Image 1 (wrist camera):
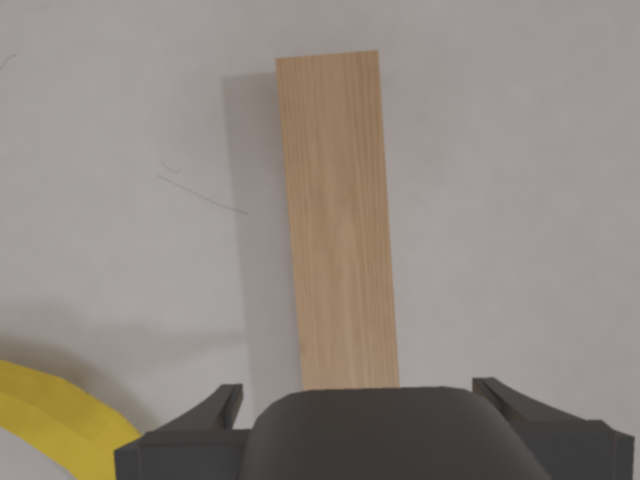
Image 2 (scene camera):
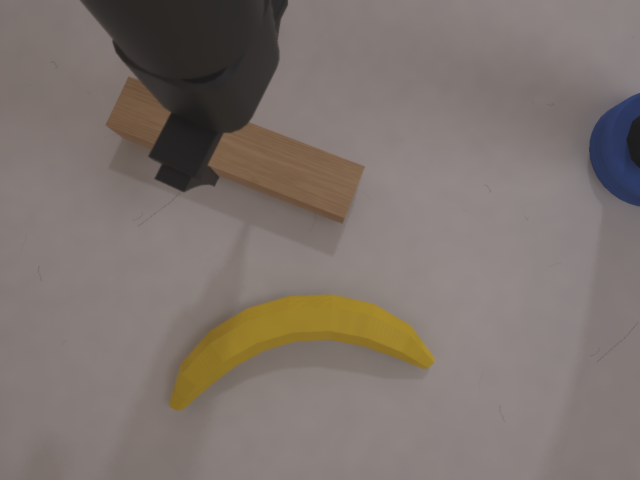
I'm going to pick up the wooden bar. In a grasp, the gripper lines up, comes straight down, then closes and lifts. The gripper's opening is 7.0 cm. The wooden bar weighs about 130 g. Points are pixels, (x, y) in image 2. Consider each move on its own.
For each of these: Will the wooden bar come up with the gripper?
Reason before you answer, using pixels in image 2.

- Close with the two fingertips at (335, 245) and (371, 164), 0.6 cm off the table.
Way in: clear.
The fingers overlap it by 2.0 cm from their tips.
They only catch its edge, so the first finger pushes it aside.
Answer: No.

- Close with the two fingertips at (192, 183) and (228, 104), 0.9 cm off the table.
Way in: clear.
The fingers overlap it by 1.8 cm from their tips.
Width at the pads: 4.0 cm
Once gripped, the pads press on it head-on.
Weight: about 130 g
Center of mass: (238, 151), 2.4 cm horizontally from the middle of where it's gripped
The pads can hold that.
Answer: Yes.

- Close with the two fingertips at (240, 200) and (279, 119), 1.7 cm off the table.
Way in: clear.
The fingers overlap it by 0.9 cm from their tips.
Width at the pads: 4.1 cm
Once gripped, the pads press on it head-on.
Weight: about 130 g
Center of mass: (238, 151), 1.9 cm horizontally from the middle of where it's gripped
The pads can hold that.
Answer: Yes.
